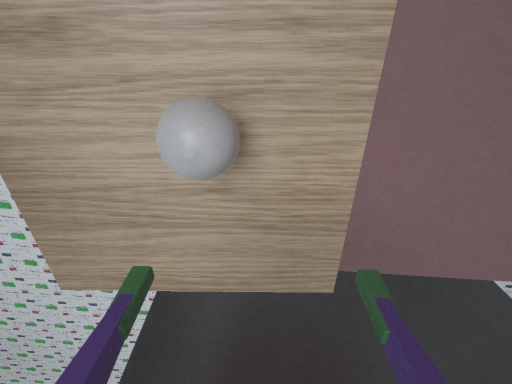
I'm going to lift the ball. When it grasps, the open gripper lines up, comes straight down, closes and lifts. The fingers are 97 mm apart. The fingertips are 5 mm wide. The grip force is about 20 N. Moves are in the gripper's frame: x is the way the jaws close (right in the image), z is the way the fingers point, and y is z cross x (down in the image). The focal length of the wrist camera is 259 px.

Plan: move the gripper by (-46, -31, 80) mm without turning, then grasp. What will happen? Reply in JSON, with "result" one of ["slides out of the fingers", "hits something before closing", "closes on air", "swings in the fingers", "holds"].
{"result": "slides out of the fingers"}

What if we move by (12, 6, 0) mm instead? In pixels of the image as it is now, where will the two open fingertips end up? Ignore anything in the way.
(180, 281) and (377, 284)

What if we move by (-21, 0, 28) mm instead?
(134, 234) and (302, 236)
